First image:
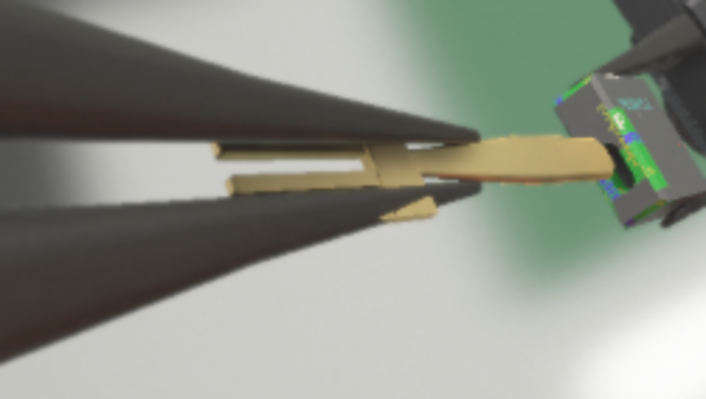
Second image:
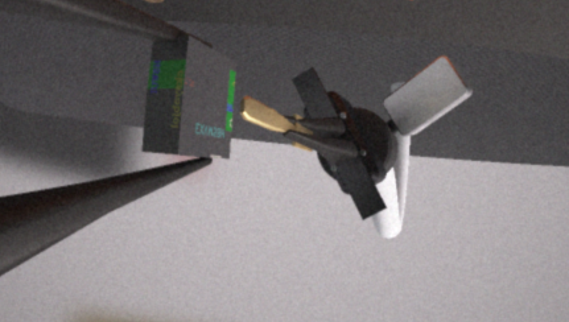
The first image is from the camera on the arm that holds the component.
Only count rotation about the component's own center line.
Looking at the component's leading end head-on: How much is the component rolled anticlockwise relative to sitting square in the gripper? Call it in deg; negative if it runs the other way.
-29
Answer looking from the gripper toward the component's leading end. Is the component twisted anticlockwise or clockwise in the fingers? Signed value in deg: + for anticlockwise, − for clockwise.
29
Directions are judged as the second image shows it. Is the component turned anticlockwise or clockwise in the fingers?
Clockwise
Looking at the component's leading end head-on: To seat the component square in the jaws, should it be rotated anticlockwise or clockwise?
Anticlockwise
